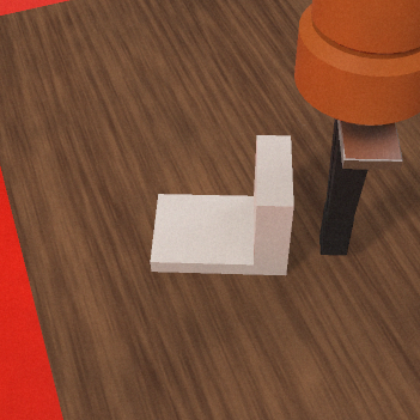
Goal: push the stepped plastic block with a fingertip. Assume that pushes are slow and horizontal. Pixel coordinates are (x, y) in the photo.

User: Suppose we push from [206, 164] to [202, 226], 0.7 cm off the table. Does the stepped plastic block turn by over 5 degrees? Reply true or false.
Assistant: true
